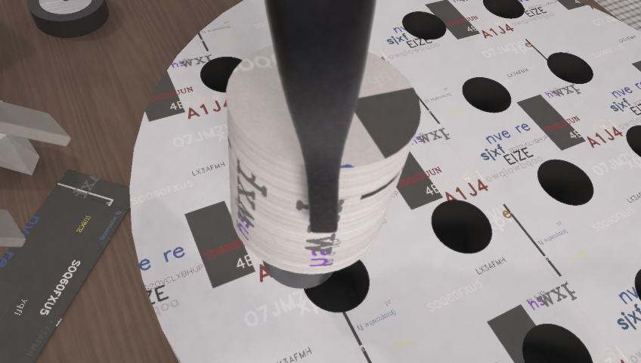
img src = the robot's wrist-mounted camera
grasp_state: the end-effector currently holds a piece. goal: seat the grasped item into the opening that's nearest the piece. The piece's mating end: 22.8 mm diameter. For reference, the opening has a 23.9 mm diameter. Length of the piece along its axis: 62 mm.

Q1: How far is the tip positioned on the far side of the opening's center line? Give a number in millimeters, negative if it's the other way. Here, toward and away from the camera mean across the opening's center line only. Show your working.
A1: Tip at (299, 256), opening at (335, 279)
Gap along the axis ≈ 24.6 mm
Pushed straight in, it lands at (295, 288)
Its miss has a component of 18.1 px closer to the camera
Scale that way ≈ 2.71 px/mm
Offset = 18.1 / 2.71 = 6.7 mm
So: -6.7

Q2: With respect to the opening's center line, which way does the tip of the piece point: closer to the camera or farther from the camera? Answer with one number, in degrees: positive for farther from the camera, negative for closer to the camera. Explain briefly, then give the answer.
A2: Tip at (299, 256)
20 mm back along its center line: (305, 216)
If it were straight, that would be at (304, 222)
The difference has a component of 5.9 px farther from the camera
At about 3.22 px/mm, that's 5.9 / 3.22 = 1.8 mm
Its rear end leans asin(1.8 / 20) = 5° that way, so its tip points closer to the camera
So: -5

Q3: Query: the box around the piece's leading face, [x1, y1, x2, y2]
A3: [263, 226, 335, 288]

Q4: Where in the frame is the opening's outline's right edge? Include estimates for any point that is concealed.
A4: (369, 287)

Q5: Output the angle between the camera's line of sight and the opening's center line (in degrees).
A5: 25

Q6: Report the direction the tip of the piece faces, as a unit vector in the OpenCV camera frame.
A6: [-0.12, 0.64, 0.76]

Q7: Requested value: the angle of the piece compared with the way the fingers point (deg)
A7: 8

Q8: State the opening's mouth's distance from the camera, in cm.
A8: 17.2 cm
